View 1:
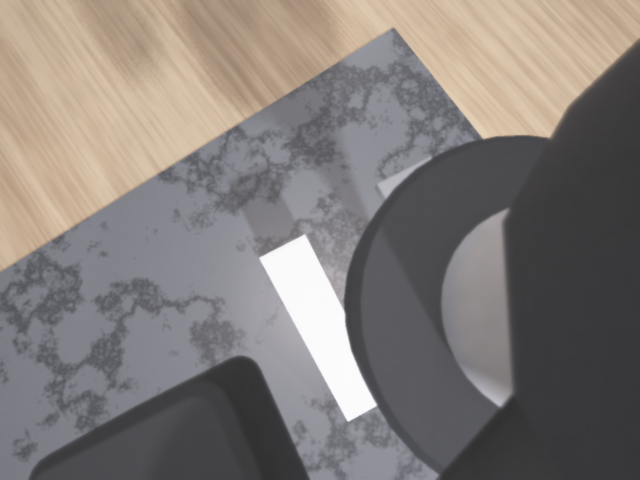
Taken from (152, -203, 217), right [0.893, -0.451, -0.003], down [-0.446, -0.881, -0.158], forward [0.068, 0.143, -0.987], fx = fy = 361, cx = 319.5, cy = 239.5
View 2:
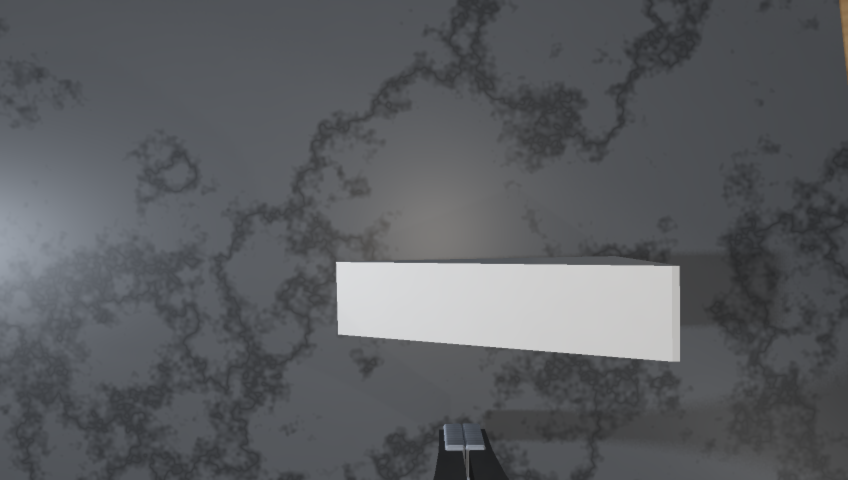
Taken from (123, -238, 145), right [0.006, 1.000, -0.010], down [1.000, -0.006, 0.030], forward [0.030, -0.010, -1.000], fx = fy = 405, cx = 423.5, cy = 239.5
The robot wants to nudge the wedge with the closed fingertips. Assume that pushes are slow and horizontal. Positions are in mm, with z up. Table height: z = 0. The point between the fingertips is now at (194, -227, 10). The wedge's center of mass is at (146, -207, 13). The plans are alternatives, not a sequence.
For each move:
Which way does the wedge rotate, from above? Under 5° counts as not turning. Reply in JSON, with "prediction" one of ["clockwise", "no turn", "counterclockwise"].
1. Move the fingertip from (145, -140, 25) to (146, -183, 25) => {"prediction": "no turn"}
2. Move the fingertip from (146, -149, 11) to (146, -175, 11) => {"prediction": "no turn"}
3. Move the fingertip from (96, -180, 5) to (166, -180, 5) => {"prediction": "clockwise"}
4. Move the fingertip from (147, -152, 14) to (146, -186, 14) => {"prediction": "no turn"}
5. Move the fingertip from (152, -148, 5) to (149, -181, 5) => {"prediction": "no turn"}
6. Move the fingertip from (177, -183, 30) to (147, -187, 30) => {"prediction": "counterclockwise"}
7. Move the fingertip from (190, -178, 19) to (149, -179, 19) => {"prediction": "counterclockwise"}
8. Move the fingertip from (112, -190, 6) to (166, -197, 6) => {"prediction": "clockwise"}
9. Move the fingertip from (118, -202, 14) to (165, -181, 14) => {"prediction": "clockwise"}
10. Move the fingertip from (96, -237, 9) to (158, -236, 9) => {"prediction": "counterclockwise"}
